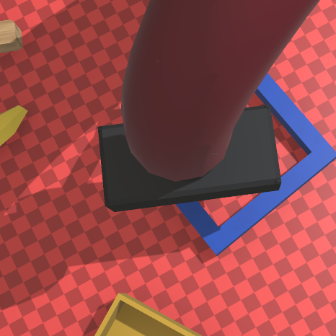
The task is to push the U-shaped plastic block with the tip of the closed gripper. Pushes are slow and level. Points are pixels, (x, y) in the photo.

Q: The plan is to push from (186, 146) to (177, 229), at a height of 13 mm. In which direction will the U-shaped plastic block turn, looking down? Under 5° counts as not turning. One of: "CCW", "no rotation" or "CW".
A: CCW
